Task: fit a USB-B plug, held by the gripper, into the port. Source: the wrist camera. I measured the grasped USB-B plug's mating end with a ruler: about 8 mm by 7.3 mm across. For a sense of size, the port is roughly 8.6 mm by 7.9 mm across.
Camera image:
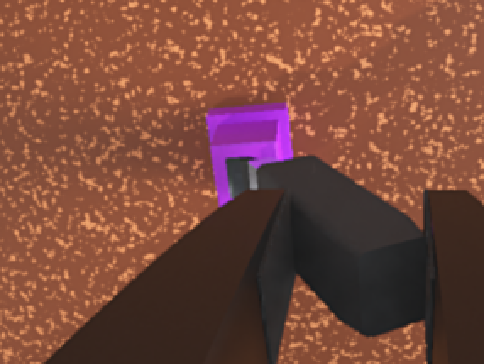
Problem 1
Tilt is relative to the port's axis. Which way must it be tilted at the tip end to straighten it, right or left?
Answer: right
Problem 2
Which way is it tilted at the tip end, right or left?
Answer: left
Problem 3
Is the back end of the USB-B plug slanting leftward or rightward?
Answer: It slants rightward.
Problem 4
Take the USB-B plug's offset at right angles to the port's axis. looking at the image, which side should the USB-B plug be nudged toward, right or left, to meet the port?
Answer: left
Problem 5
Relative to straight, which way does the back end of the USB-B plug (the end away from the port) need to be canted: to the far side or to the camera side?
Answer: Far side
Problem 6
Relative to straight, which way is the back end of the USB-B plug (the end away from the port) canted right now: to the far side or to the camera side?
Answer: Camera side
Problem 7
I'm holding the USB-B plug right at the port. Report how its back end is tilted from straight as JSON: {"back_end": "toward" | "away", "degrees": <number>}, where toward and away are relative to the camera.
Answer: {"back_end": "toward", "degrees": 9}
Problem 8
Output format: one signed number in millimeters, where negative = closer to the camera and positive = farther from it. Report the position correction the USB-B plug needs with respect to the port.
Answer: 1
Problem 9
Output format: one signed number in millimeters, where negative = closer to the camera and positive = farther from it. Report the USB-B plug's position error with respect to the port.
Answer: -1
